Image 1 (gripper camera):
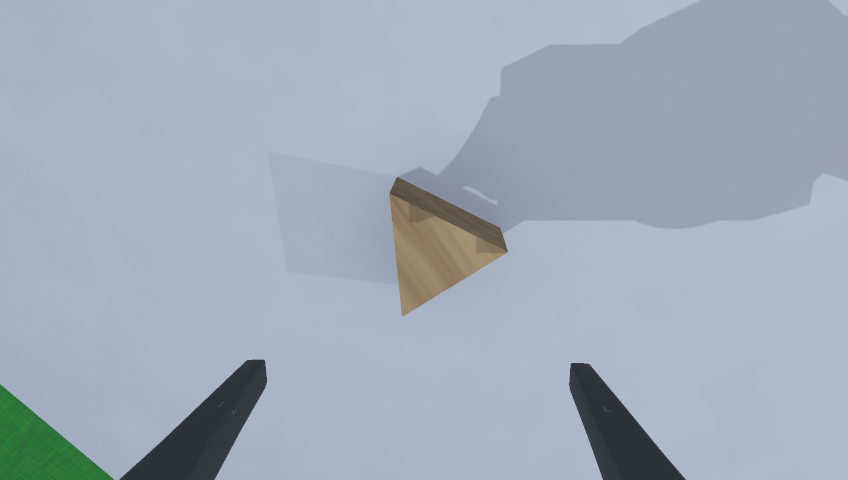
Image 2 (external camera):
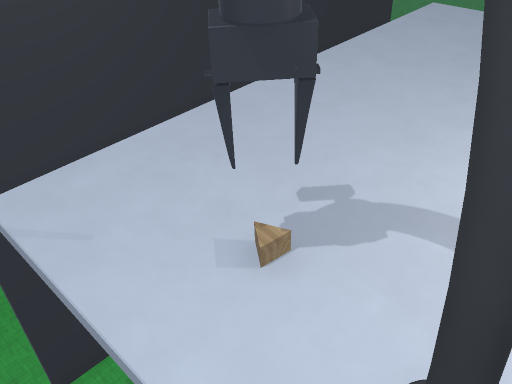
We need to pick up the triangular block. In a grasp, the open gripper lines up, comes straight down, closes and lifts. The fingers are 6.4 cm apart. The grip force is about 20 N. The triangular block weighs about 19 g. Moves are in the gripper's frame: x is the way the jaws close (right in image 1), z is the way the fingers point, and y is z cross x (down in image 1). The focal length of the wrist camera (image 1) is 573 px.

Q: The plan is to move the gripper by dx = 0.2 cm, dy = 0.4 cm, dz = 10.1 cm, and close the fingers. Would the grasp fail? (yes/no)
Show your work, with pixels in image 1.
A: Open fingertips: (353, 246) and (521, 247)
Their height above the table: 2.3 cm
Way in: clear.
The fingers overlap it by 0.9 cm from their tips.
Width at the pads: 4.1 cm
Once gripped, the pads press on it head-on.
Weight: about 19 g
Center of mass: (434, 242), 0.7 cm horizontally from the middle of where it's gripped
The pads can hold that.
Answer: no

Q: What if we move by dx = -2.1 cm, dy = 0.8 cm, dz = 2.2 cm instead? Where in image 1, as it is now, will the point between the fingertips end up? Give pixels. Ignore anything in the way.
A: (340, 356)

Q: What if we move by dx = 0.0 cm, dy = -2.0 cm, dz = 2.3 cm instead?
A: (420, 250)

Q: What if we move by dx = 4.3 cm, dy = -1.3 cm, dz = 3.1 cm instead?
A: (594, 267)

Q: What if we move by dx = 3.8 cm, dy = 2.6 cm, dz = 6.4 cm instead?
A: (544, 345)

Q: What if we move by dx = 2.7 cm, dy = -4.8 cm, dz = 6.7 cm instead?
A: (518, 112)

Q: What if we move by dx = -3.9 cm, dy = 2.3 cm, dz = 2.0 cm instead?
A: (270, 409)
